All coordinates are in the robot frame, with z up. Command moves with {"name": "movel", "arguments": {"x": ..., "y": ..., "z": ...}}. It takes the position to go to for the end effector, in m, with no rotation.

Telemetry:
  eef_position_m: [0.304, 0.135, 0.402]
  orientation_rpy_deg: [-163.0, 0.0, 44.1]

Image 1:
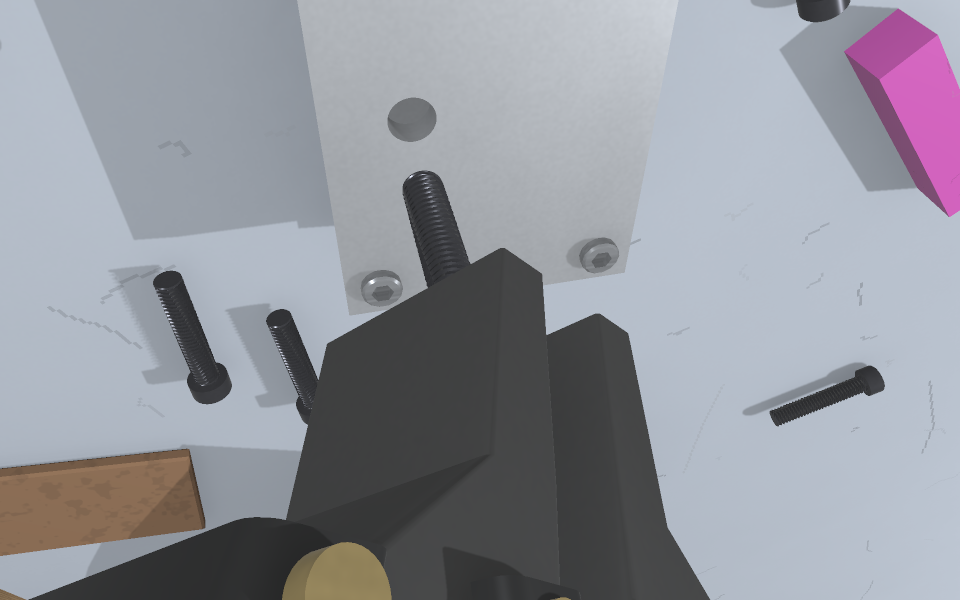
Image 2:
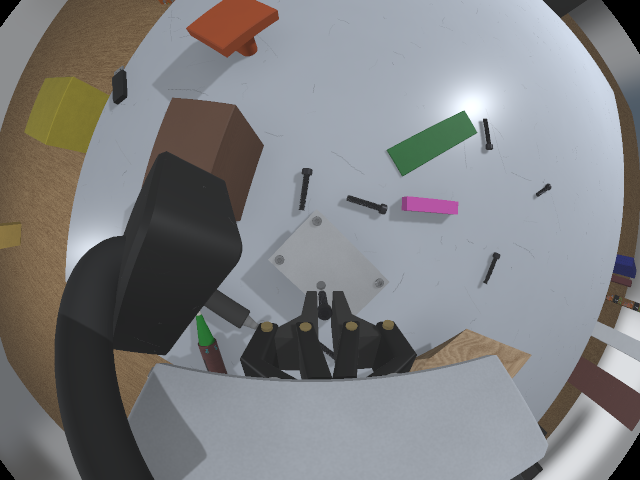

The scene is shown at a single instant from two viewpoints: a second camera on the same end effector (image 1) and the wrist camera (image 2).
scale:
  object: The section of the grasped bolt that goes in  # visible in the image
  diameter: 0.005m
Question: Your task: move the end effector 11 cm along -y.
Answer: {"name": "movel", "arguments": {"x": 0.304, "y": 0.025, "z": 0.402}}

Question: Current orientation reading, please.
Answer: [-163.0, 0.0, 44.1]
